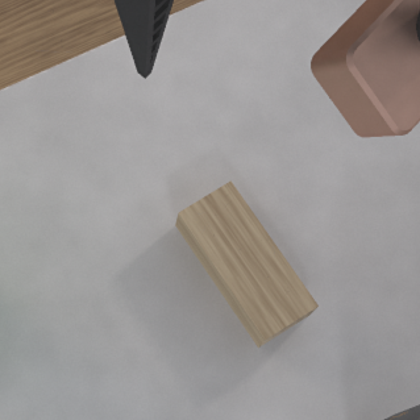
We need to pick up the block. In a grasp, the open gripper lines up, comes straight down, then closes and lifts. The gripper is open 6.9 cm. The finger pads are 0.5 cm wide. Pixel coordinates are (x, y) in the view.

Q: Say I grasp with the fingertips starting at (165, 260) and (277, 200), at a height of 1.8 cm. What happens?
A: It's held firmly, and lifts cleanly.
